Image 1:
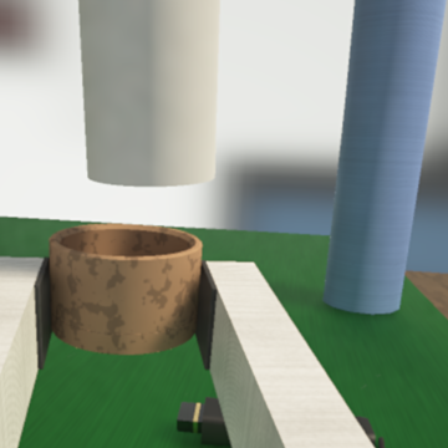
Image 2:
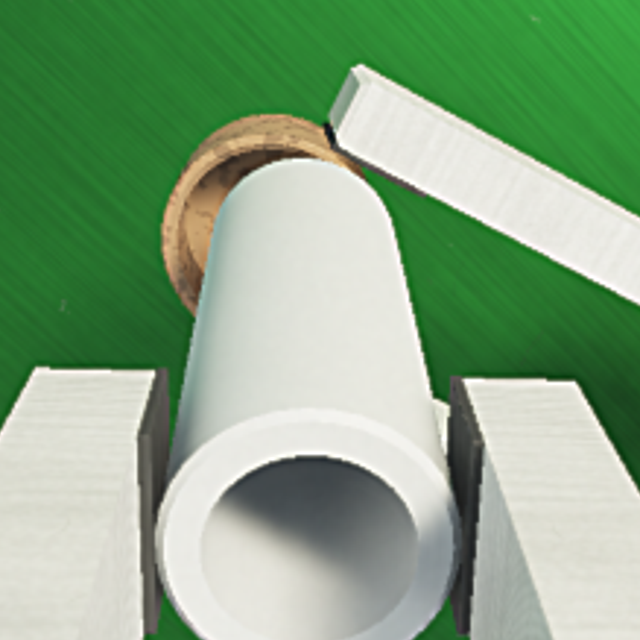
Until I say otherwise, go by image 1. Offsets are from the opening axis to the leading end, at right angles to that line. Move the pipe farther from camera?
Yes
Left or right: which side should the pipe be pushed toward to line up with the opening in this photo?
left
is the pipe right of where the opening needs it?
yes
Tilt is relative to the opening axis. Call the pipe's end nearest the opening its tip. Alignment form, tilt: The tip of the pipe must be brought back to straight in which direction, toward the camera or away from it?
The tip must be brought back 2° toward the camera.
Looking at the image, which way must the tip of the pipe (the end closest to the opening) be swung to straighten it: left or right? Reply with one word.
left
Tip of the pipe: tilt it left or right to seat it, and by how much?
Left by 3°
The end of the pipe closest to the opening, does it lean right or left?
It leans right.
